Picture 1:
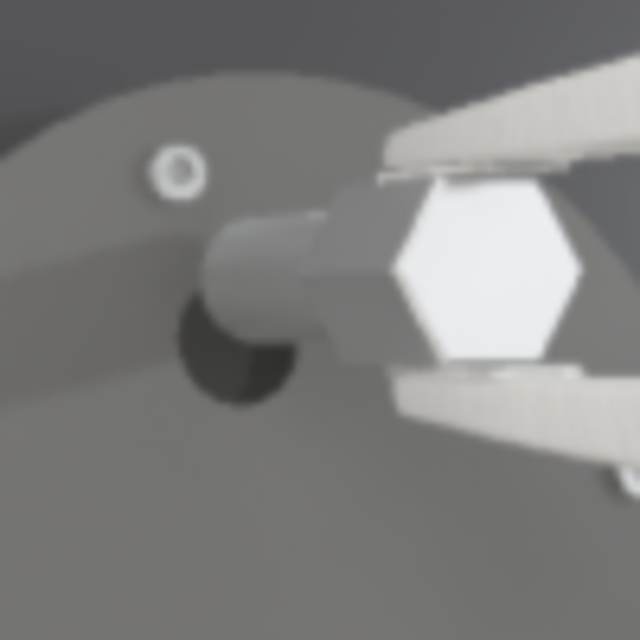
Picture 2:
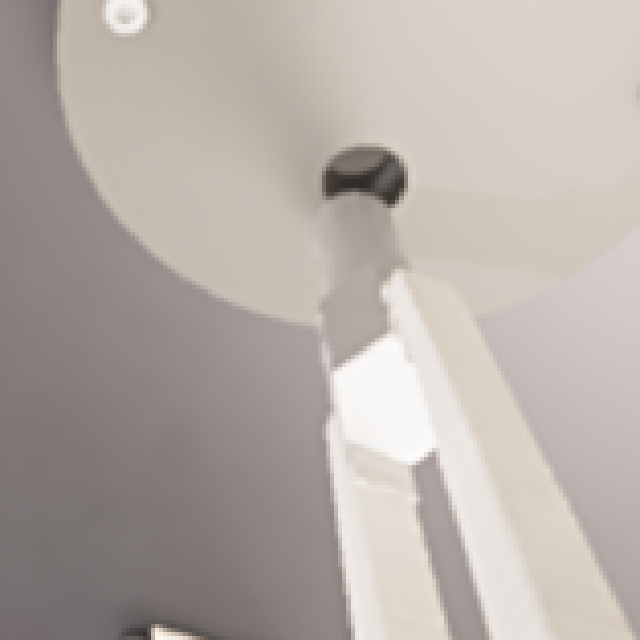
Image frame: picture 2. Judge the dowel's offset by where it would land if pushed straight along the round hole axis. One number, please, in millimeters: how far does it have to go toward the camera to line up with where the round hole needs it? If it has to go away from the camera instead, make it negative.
+4 mm
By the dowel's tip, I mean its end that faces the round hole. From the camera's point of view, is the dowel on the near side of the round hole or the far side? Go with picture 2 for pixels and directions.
The far side.
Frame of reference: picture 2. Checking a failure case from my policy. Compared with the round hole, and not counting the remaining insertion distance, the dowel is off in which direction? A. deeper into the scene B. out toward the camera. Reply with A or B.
A
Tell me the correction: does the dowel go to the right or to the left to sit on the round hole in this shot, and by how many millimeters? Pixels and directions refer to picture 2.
To the right, 3 millimeters
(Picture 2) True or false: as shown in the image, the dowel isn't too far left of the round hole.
False
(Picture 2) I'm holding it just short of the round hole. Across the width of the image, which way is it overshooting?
To the left.
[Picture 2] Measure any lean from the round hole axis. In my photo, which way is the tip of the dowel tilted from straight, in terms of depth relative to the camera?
Away from the camera
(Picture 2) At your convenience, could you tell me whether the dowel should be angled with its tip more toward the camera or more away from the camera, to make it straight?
Toward
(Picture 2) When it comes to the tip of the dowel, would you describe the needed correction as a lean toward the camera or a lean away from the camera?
Toward
